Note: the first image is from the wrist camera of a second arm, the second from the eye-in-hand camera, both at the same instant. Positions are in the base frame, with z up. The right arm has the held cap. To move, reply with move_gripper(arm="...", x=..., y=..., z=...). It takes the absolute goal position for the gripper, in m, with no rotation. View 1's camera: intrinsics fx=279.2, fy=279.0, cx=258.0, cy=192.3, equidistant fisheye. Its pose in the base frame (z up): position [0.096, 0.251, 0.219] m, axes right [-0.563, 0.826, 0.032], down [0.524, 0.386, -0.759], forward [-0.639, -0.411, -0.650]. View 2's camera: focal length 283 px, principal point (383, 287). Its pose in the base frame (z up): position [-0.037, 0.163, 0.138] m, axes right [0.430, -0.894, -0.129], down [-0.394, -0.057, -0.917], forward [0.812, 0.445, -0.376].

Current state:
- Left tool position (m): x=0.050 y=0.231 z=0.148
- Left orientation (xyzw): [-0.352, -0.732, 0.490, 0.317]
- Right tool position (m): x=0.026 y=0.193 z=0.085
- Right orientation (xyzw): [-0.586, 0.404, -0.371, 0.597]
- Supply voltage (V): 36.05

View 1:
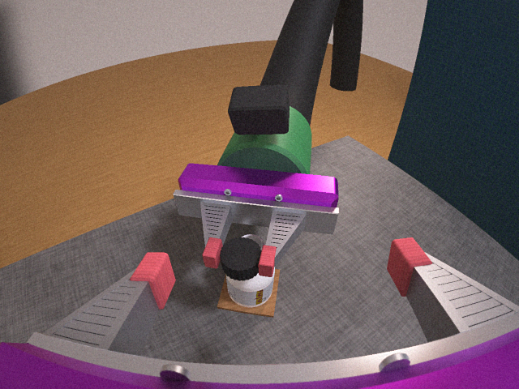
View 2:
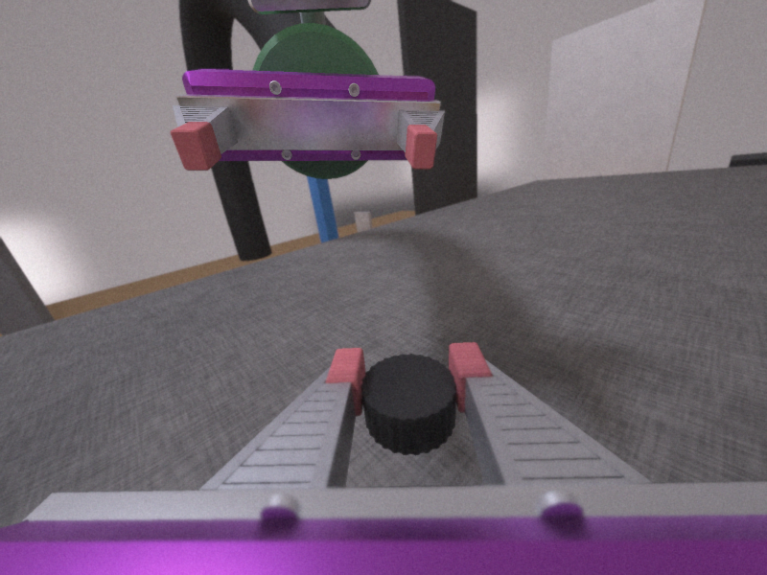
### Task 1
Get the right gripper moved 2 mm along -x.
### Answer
move_gripper(arm="right", x=0.024, y=0.193, z=0.085)
